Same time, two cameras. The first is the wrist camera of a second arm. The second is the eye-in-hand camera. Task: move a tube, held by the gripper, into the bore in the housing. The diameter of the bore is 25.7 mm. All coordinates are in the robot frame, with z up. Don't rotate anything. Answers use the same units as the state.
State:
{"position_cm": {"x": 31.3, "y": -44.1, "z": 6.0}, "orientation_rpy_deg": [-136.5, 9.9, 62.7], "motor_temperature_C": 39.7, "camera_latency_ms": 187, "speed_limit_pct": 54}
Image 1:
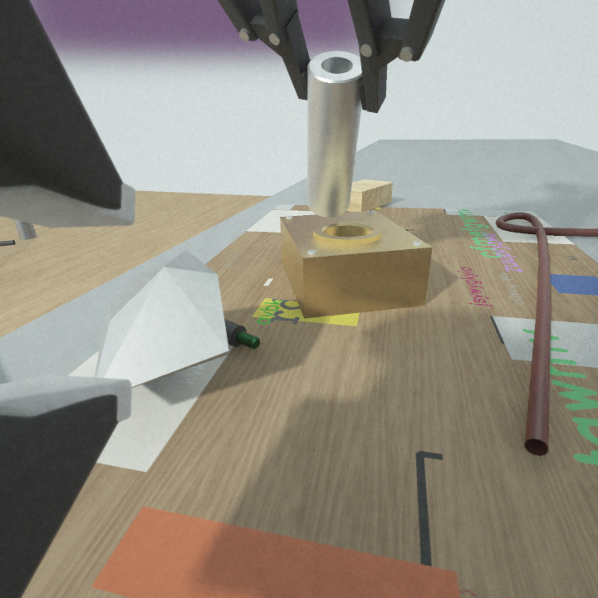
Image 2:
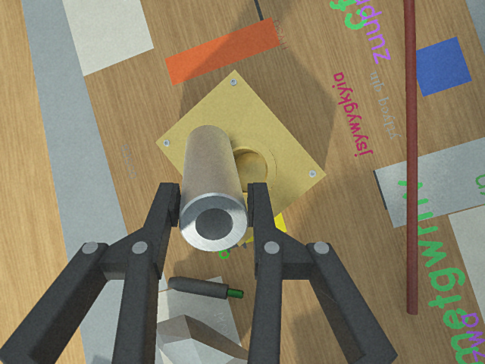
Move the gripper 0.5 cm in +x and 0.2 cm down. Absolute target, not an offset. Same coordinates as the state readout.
{"x": 31.8, "y": -44.1, "z": 5.8}
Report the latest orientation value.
[-136.5, 9.9, 62.7]
